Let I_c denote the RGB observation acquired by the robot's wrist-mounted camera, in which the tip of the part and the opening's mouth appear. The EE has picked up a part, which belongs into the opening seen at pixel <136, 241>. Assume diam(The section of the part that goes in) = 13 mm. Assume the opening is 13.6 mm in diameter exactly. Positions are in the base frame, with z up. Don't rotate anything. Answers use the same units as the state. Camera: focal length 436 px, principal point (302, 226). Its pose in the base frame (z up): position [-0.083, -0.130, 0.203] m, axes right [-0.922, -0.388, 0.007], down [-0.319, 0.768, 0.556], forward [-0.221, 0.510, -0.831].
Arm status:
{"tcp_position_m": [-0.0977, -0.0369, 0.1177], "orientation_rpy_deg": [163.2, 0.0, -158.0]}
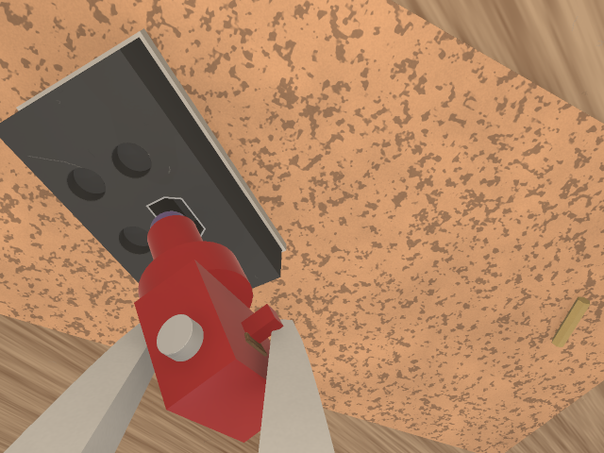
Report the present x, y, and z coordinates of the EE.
[-0.0977, -0.0369, 0.1177]

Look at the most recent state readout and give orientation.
[163.2, 0.0, -158.0]

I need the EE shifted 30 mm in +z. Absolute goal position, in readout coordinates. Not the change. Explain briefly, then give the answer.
Now at [-0.0977, -0.0369, 0.1177]
Move by [0.0000, 0.0000, 0.0300]
x: -0.0977 + 0.0000 = -0.0977
y: -0.0369 + 0.0000 = -0.0369
z: 0.1177 + 0.0300 = 0.1477
Answer: [-0.0977, -0.0369, 0.1477]

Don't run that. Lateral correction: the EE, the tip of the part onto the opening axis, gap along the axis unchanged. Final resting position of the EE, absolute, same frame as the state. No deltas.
[-0.0864, -0.0143, 0.1177]
